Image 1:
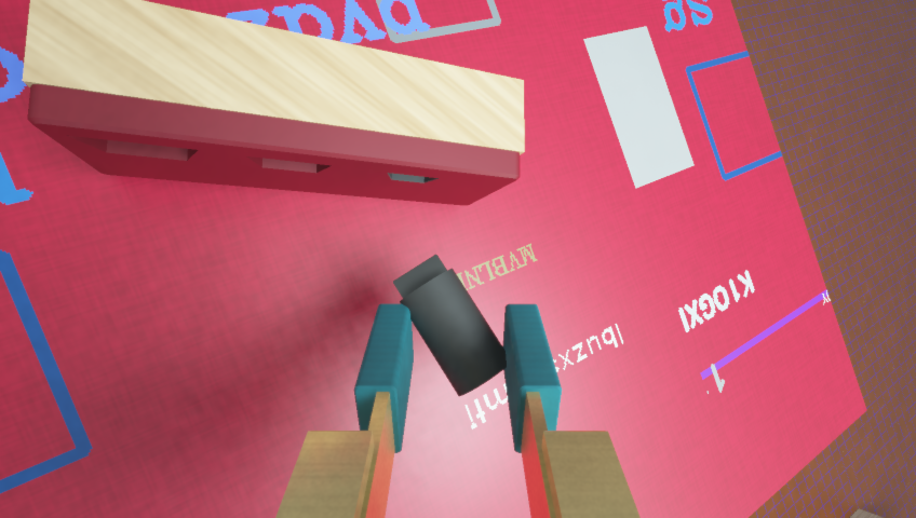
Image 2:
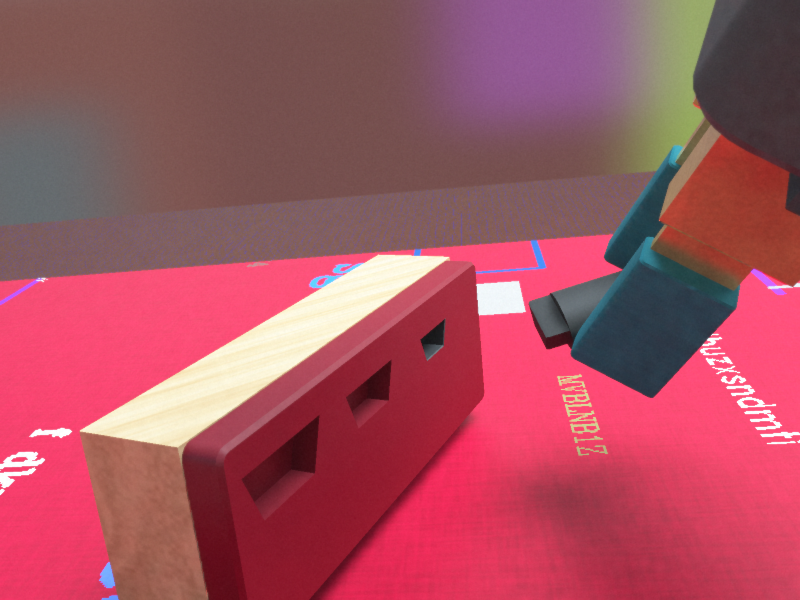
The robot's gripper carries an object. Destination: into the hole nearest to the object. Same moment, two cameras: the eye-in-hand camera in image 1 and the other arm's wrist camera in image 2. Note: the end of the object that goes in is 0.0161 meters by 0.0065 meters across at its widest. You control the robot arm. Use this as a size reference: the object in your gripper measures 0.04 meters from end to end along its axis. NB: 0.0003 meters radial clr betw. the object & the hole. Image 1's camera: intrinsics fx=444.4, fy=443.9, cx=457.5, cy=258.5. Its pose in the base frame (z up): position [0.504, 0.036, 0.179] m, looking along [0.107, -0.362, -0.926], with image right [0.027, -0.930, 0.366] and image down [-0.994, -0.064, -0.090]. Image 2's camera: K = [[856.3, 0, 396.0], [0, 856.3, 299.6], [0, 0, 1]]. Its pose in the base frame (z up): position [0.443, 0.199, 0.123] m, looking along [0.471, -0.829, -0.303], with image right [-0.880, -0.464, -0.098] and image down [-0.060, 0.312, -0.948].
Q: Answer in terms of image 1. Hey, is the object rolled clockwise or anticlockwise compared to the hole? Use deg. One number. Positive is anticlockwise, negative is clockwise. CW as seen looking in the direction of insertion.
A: 21

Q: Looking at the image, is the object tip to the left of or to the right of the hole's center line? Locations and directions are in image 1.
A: right

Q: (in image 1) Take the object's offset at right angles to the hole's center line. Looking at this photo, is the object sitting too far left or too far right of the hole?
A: It's sitting too far right.

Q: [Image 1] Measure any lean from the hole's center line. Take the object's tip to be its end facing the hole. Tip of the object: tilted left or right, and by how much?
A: Left by 33°

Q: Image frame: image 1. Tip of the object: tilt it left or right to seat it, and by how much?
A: Right by 33°

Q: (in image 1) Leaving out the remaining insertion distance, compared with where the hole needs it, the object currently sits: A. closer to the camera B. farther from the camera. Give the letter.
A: A

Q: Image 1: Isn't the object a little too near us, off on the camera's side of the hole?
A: Yes
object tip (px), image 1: (415, 268)
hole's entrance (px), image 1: (411, 178)
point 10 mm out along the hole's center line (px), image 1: (410, 208)
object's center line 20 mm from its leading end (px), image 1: (449, 322)
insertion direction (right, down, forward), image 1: [0.00, -1.00, 0.10]
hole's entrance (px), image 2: (434, 340)
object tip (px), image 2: (538, 328)
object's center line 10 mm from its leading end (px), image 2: (575, 317)
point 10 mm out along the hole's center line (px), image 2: (467, 343)
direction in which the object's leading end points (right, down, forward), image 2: [-0.95, 0.30, 0.01]
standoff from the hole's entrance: 30.4 mm
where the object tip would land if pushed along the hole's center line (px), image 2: (433, 321)
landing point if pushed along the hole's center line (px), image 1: (416, 174)

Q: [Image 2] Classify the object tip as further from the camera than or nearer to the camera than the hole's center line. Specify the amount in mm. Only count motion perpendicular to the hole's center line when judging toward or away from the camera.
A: 2.0 mm nearer

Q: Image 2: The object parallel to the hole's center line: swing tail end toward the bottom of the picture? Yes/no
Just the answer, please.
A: yes

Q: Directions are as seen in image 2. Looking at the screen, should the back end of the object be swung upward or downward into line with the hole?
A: downward
